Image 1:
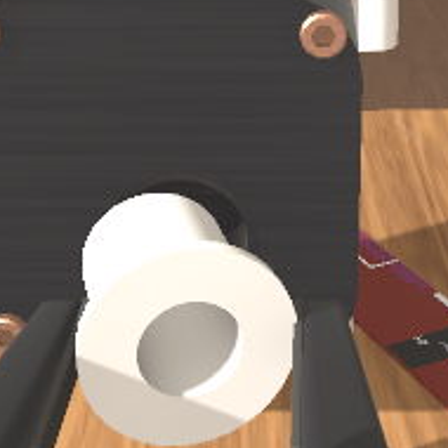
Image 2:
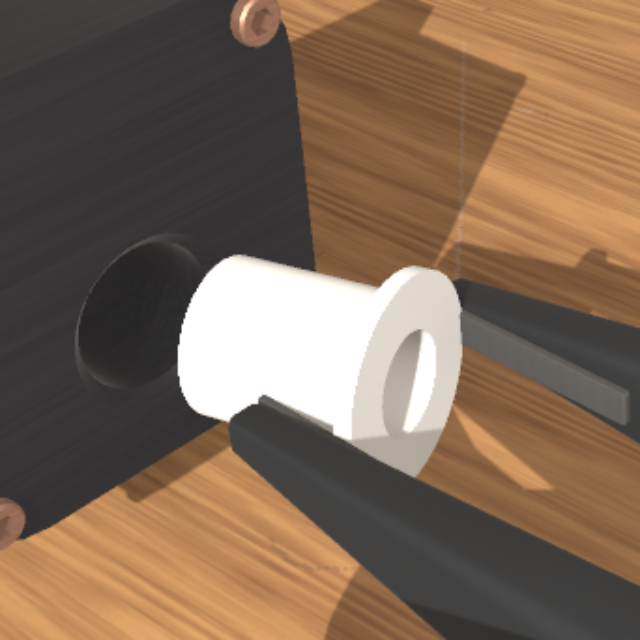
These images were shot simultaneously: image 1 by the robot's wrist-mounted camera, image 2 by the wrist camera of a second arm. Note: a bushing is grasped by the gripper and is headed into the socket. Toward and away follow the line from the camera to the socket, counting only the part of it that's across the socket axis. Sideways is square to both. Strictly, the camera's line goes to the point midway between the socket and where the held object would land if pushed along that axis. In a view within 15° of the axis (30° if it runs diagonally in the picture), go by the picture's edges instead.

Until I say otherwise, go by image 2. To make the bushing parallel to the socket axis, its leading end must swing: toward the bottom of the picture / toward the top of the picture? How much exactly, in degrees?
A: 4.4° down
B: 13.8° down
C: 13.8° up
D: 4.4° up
C
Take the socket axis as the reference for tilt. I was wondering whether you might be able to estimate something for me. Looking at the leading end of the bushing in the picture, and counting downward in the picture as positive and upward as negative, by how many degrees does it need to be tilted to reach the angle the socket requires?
-13.8°
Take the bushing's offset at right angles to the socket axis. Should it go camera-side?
No.
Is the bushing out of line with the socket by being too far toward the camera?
Yes
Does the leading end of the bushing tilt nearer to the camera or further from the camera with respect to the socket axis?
Nearer
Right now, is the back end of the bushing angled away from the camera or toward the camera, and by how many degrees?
Away from the camera, 9.7 degrees
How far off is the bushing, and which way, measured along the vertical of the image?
3 mm toward the top
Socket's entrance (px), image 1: (180, 245)
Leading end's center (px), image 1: (154, 259)
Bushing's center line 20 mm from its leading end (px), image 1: (184, 334)
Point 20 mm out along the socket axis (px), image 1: (165, 316)
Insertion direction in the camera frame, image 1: [-0.02, -0.38, 0.93]
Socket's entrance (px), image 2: (153, 321)
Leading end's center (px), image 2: (226, 335)
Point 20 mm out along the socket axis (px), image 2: (262, 387)
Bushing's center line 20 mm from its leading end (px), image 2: (380, 376)
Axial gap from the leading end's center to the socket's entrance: 17 mm
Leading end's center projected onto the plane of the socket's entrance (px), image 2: (135, 281)
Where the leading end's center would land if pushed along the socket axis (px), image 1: (168, 204)
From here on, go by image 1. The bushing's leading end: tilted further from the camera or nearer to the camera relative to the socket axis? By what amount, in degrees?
Further, 5.4°
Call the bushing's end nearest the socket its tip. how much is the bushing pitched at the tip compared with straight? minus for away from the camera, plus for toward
-5.4°
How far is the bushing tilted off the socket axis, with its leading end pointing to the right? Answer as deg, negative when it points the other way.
-15.9
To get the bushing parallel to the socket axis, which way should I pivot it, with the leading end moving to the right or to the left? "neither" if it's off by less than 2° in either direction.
Right
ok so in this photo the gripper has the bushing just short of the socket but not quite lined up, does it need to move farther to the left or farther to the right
farther to the right
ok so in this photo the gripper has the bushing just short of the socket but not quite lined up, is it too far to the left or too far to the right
too far to the left
